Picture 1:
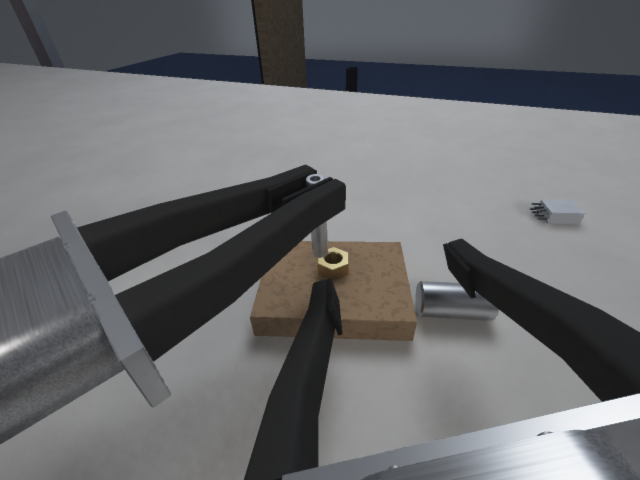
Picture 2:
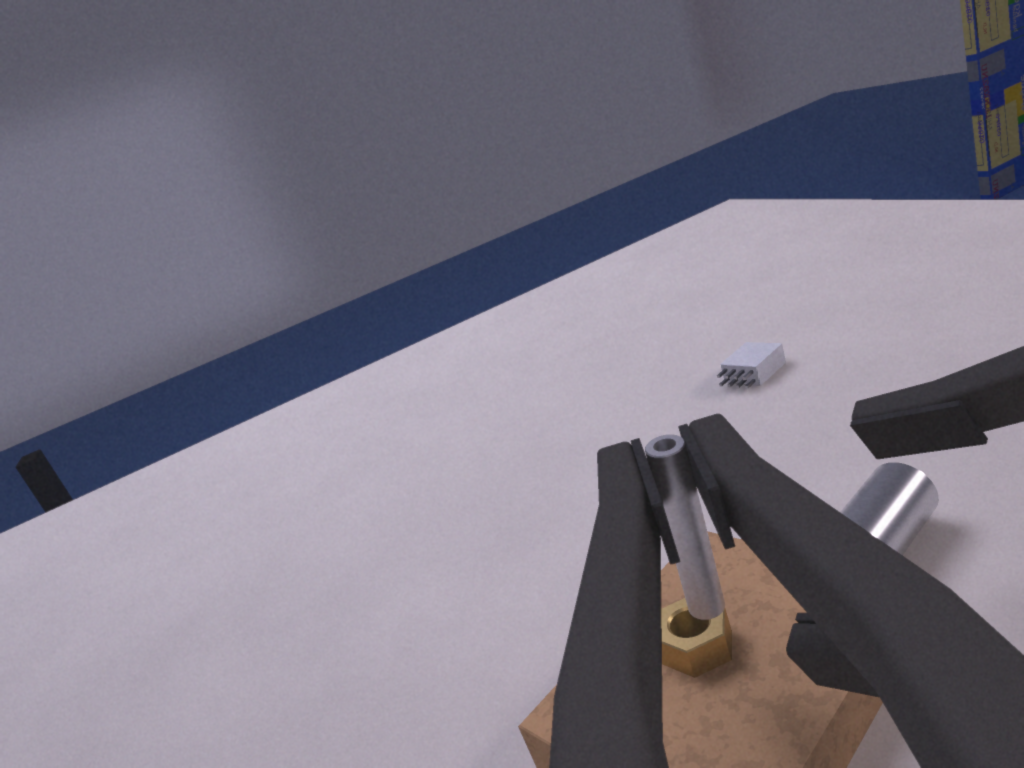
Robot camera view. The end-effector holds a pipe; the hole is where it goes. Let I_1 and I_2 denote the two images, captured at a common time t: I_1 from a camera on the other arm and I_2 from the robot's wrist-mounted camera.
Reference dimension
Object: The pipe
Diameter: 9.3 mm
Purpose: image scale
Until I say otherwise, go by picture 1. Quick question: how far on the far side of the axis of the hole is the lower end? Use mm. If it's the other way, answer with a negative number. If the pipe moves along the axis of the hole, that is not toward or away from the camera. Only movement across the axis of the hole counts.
-14
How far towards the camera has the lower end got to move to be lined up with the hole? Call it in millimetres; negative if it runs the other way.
-14
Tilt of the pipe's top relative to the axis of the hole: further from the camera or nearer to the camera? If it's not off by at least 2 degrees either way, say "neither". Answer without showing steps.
nearer
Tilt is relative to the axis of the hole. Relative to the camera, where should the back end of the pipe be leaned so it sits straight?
Away from the camera
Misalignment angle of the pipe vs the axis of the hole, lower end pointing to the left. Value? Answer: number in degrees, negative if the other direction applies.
-1
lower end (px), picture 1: (320, 252)
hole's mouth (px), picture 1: (333, 257)
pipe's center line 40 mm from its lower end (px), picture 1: (316, 194)
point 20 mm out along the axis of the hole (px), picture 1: (333, 233)
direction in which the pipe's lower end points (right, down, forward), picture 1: [0.05, 0.75, 0.65]
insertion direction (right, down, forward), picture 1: [0.03, 0.79, 0.61]
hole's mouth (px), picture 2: (688, 621)
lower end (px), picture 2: (706, 606)
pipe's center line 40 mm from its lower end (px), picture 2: (673, 478)
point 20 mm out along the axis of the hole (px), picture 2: (671, 565)
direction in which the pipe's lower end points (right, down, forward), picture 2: [0.30, 0.86, 0.40]
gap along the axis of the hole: 17 mm
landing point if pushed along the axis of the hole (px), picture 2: (721, 655)
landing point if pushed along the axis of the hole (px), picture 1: (321, 273)
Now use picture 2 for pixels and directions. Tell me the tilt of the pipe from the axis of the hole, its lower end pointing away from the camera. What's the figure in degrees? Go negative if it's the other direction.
+3
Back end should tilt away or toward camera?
away
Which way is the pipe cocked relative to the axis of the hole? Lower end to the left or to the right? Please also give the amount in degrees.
left, 1 degree
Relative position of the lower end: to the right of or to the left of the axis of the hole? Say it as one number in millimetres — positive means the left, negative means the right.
-6
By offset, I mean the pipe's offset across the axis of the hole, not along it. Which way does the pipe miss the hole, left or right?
right
